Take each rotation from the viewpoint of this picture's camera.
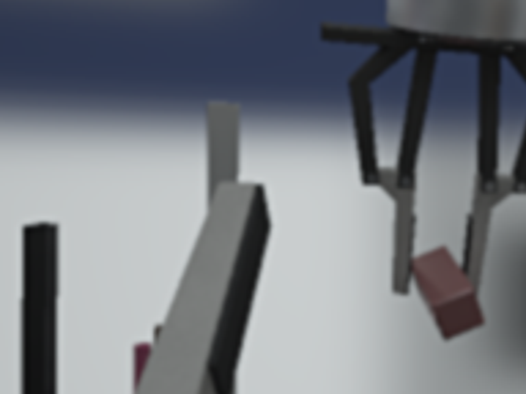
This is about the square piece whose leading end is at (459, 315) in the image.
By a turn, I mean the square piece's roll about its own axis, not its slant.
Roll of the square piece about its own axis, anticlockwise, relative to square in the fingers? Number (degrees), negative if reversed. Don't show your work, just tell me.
23

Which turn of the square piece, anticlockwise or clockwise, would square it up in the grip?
clockwise

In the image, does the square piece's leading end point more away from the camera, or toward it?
toward
